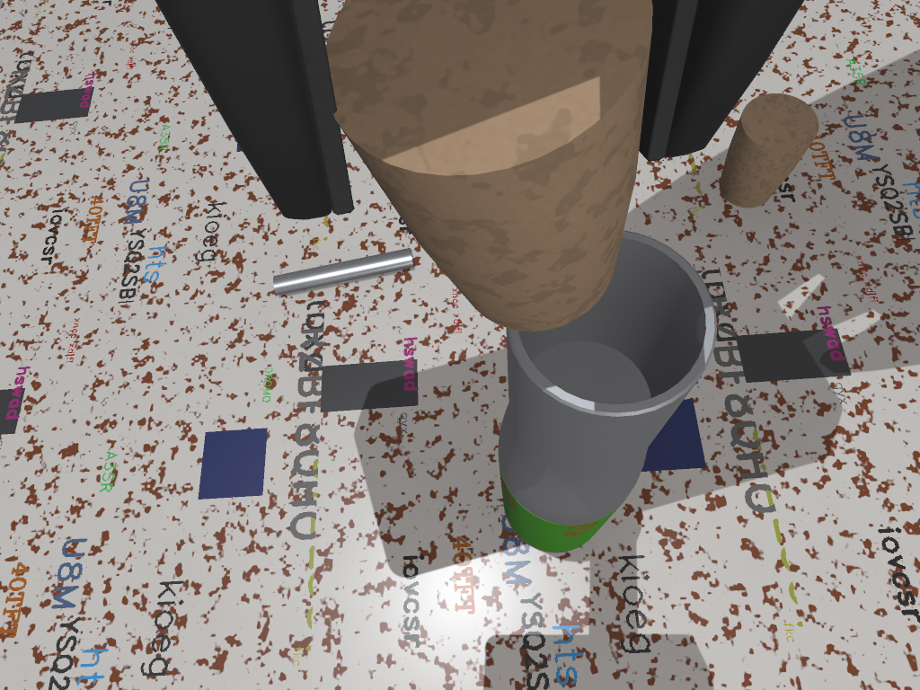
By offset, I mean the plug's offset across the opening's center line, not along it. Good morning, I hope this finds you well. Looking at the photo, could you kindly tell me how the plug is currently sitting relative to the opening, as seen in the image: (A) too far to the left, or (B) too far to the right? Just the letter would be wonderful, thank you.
A

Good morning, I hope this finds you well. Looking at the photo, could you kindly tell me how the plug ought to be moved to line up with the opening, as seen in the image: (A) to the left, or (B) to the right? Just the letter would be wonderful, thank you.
B

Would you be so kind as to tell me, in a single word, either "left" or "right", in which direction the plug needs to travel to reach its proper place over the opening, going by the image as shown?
right

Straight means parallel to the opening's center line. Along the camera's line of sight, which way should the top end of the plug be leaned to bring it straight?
Away from the camera

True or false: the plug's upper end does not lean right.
true

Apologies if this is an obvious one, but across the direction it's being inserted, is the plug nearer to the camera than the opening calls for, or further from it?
further

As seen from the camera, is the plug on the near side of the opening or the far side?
far

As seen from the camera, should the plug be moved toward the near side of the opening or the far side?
near
